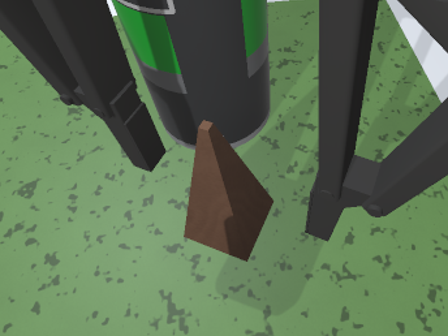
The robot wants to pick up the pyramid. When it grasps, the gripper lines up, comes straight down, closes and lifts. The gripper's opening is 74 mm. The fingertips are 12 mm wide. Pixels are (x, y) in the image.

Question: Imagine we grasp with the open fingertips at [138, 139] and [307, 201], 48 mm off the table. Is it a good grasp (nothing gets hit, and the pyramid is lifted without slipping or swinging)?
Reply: Yes.
